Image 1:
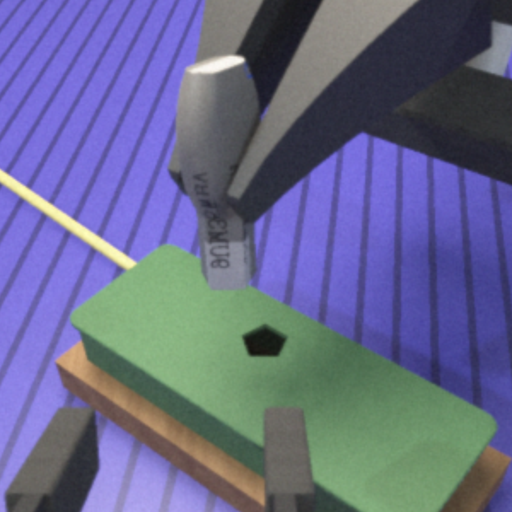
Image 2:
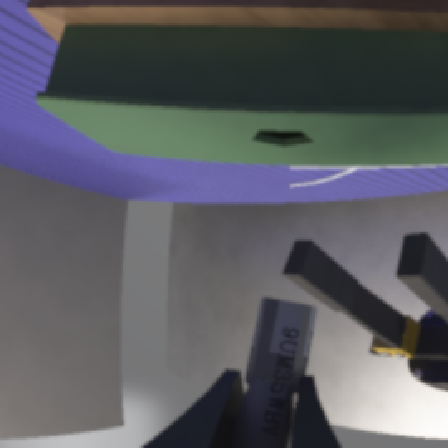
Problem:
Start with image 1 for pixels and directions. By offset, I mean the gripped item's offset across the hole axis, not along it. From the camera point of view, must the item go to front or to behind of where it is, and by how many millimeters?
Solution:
To behind, 12 mm
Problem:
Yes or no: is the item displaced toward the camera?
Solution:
Yes
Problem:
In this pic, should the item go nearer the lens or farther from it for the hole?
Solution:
Farther
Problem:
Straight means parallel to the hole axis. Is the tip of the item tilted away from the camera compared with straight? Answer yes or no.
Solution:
no
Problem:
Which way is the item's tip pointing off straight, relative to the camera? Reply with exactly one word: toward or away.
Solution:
toward
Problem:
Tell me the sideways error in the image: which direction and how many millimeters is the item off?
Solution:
Left, 9 mm
